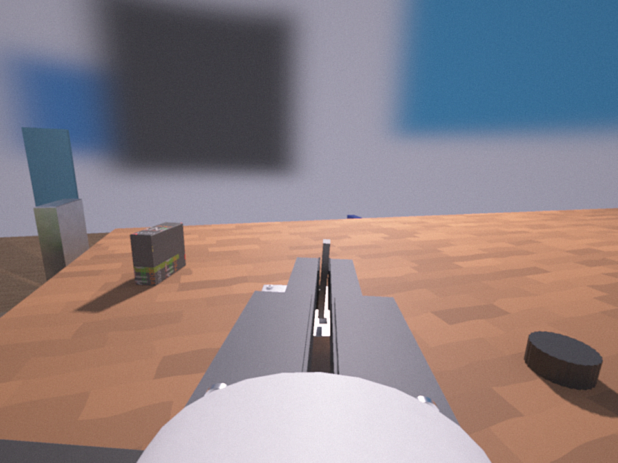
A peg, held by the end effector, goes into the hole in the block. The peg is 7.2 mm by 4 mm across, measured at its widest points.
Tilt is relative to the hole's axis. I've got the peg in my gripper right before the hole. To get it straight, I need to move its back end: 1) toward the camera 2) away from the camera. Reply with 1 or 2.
2
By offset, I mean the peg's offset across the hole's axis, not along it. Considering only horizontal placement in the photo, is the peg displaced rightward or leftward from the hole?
It's displaced leftward.
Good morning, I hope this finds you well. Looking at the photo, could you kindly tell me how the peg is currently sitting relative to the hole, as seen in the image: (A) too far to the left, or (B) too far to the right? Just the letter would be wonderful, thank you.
A
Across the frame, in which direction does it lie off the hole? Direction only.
left
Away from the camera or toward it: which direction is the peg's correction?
Away from the camera.
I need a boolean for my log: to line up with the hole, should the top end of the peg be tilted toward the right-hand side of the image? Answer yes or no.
no
